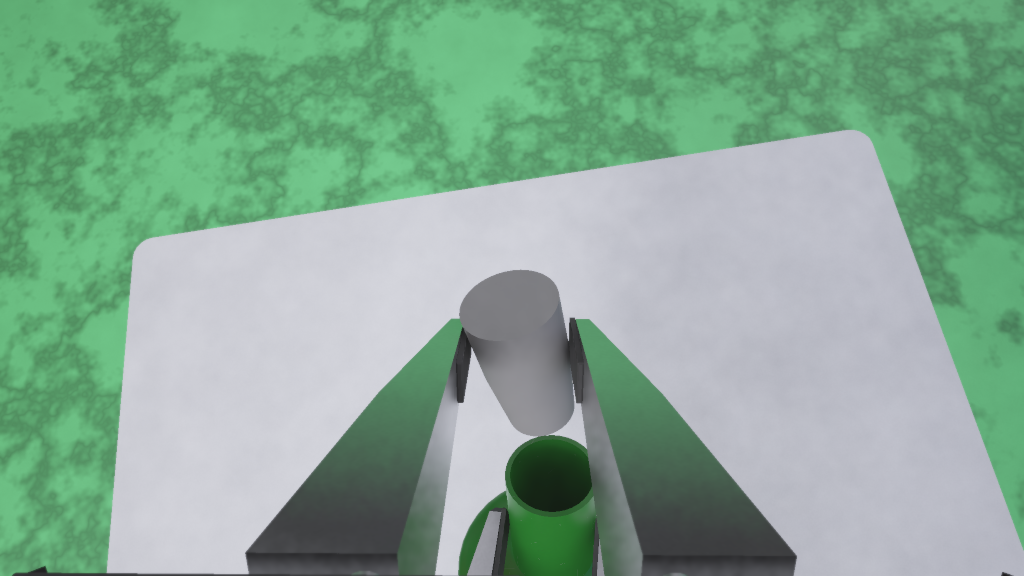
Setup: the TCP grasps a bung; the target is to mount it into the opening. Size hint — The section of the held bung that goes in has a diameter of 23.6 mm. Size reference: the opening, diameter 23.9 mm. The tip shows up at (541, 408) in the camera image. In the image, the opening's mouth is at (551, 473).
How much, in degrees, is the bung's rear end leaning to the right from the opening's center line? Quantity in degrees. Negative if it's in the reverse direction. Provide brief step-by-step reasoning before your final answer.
Tip at (541, 408)
30 mm back along its center line: (518, 335)
If it were straight, that would be at (538, 333)
The difference has a component of 20.0 px to the left
At about 3.94 px/mm, that's 20.0 / 3.94 = 5.1 mm
Its rear end leans asin(5.1 / 30) = 10° that way, so its tip points to the right
Answer: -10
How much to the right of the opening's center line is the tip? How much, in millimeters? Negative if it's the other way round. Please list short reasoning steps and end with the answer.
Tip at (541, 408), opening at (551, 473)
Gap along the axis ≈ 16.0 mm
Pushed straight in, it lands at (542, 442)
Its miss has a component of 8.2 px to the left
Scale that way ≈ 3.42 px/mm
Offset = 8.2 / 3.42 = 2.4 mm
Answer: -2.4
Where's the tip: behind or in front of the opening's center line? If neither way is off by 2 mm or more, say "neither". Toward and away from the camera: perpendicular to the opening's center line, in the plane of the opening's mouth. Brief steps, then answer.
Tip at (541, 408), opening at (551, 473)
Gap along the axis ≈ 16.0 mm
Pushed straight in, it lands at (542, 442)
Its miss has a component of 31.9 px away from the viewer
Scale that way ≈ 2.91 px/mm
Offset = 31.9 / 2.91 = 11.0 mm
Answer: behind
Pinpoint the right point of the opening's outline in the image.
(593, 473)
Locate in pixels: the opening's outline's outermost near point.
(553, 511)
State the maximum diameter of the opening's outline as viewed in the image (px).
83
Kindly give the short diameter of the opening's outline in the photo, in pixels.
72
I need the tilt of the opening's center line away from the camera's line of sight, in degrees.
33
